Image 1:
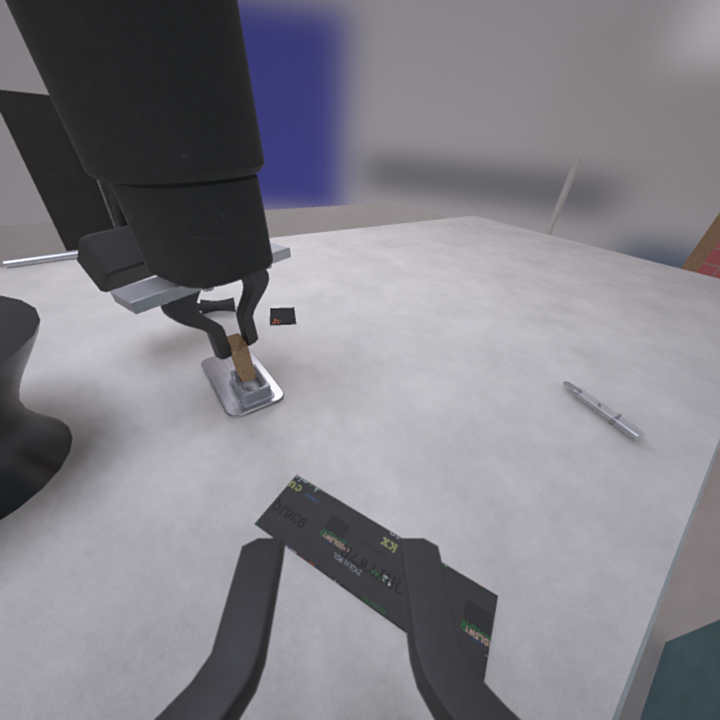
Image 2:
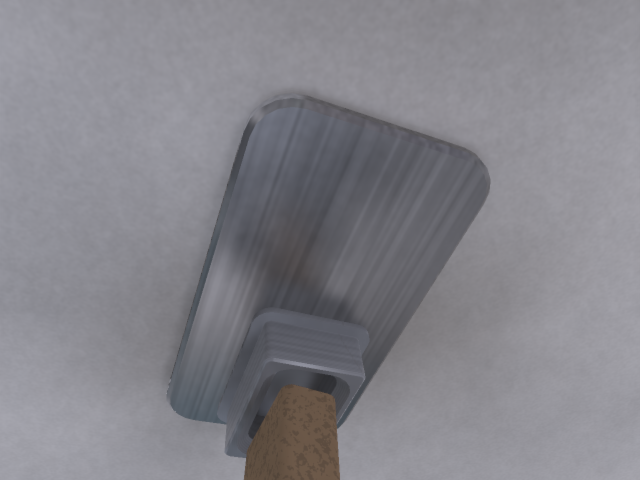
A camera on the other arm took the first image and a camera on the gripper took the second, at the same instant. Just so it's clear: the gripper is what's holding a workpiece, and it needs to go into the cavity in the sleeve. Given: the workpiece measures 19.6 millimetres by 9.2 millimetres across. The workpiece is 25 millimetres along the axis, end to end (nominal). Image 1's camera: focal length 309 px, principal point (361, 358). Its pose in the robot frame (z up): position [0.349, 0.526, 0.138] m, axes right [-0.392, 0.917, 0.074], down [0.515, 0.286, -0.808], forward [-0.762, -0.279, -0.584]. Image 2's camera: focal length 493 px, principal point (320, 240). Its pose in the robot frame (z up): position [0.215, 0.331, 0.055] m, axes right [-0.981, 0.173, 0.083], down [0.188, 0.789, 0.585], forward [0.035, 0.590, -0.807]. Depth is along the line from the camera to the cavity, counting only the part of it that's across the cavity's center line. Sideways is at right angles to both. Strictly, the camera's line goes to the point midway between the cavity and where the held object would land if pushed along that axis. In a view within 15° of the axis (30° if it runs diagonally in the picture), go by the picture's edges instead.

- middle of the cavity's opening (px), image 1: (249, 378)
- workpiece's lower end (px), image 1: (245, 373)
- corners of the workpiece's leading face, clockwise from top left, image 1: (235, 368), (247, 364), (256, 378), (244, 382)
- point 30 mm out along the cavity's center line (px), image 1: (243, 339)
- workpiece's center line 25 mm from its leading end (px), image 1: (236, 341)
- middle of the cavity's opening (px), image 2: (291, 418)
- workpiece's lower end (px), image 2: (289, 423)
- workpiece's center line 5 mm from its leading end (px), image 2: (288, 450)
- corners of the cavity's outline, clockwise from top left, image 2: (279, 375), (342, 385), (301, 456), (244, 449)
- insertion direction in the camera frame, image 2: [-0.08, -0.58, 0.81]
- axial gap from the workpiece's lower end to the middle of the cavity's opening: 3 mm
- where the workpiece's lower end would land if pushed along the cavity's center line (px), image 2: (288, 408)
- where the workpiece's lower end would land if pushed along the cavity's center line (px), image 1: (246, 376)
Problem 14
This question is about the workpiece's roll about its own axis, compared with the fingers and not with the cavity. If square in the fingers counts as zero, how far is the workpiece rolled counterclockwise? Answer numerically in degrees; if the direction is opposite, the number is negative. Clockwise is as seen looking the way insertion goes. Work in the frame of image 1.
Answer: -20.2
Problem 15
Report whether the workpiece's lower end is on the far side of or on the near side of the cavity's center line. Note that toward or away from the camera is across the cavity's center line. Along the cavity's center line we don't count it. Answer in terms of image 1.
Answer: far side
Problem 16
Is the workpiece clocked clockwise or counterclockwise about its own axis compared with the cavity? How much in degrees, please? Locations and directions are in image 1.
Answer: clockwise, 3.0 deg
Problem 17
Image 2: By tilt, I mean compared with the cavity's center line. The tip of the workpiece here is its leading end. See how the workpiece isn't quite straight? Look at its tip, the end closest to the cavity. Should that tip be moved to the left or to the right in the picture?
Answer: Left
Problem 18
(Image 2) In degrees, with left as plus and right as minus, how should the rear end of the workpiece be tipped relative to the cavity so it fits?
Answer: -3.3°
